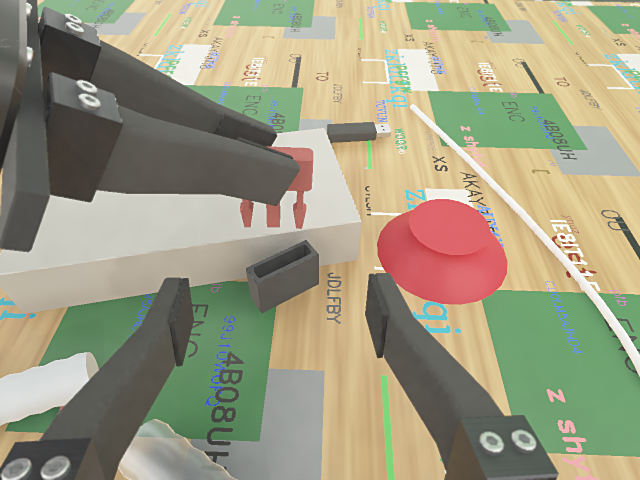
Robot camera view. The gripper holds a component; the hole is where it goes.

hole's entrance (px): (282, 260)
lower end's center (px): (273, 223)
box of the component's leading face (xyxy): [244, 218, 302, 228]
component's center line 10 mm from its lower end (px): (273, 207)
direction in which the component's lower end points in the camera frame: [-0.06, 0.73, 0.68]
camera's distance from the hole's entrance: 23.1 cm
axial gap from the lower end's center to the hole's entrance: 0.0240 m
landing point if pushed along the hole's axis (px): (276, 256)
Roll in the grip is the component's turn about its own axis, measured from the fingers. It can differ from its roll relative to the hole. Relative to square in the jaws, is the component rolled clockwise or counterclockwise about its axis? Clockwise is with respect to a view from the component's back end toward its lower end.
clockwise
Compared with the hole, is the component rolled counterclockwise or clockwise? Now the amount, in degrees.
clockwise, 32°
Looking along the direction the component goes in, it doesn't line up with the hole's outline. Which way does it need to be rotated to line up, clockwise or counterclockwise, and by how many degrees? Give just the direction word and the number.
counterclockwise 32
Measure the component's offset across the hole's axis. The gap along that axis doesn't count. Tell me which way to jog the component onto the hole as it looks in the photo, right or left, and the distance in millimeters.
Right, 2.8 millimeters
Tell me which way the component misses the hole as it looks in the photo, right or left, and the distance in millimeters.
Left, 2.8 millimeters
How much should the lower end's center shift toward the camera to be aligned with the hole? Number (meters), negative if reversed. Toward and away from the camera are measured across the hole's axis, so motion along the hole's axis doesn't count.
0.0034
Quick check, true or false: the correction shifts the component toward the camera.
True
